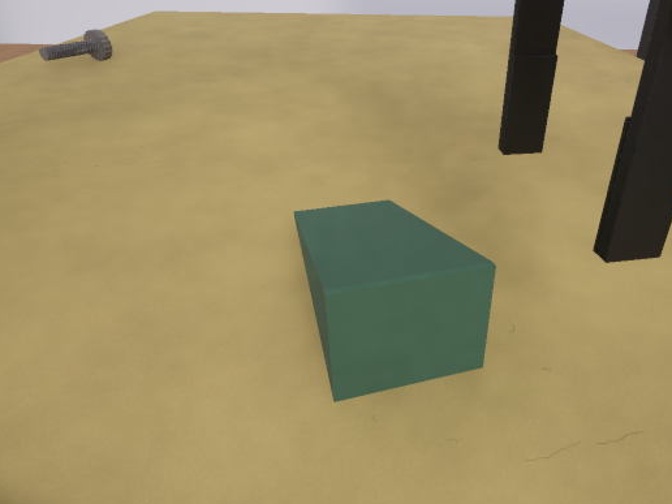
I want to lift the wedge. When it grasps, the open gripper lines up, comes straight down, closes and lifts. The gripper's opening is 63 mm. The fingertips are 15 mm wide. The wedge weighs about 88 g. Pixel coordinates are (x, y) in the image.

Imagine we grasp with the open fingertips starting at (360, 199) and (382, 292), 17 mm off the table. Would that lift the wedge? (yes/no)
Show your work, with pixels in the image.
Way in: a finger hits the wedge at (408, 258).
Answer: no
